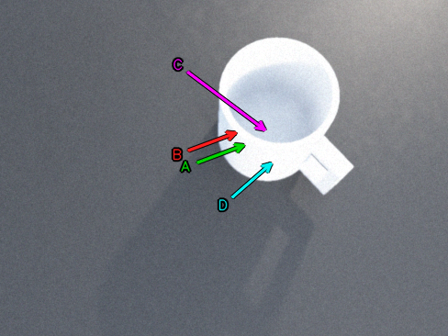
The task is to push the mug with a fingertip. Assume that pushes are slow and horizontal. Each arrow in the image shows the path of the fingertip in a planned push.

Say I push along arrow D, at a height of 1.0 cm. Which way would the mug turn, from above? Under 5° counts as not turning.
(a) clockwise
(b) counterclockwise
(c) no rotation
b
